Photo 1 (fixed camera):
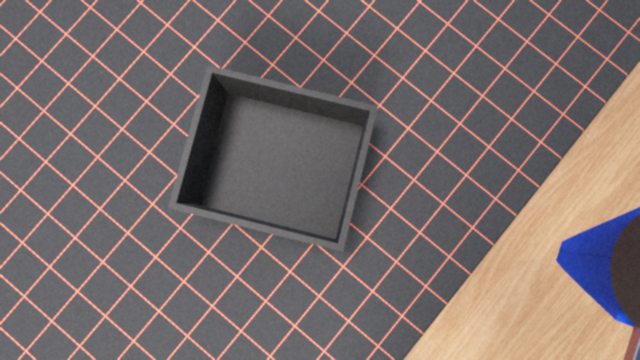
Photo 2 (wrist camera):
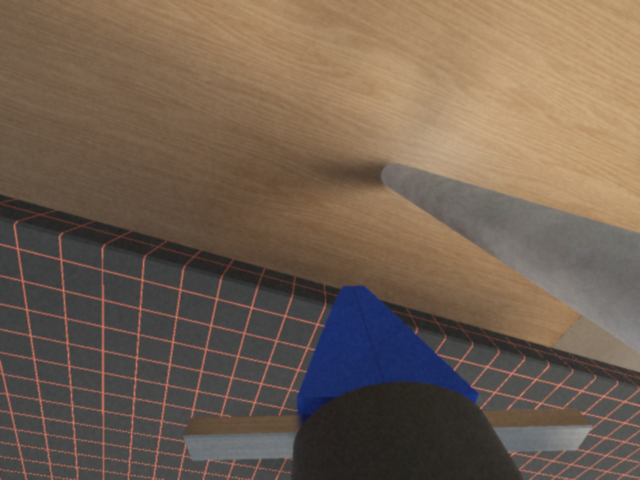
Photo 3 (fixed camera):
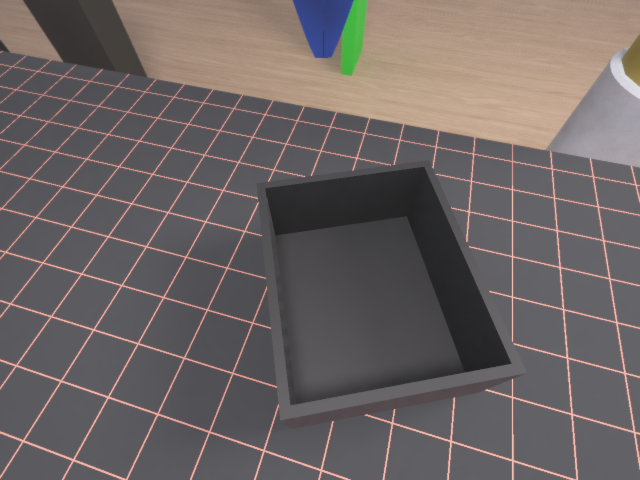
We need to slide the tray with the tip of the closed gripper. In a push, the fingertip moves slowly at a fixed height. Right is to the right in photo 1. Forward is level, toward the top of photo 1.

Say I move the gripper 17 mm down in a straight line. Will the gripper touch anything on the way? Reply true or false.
false
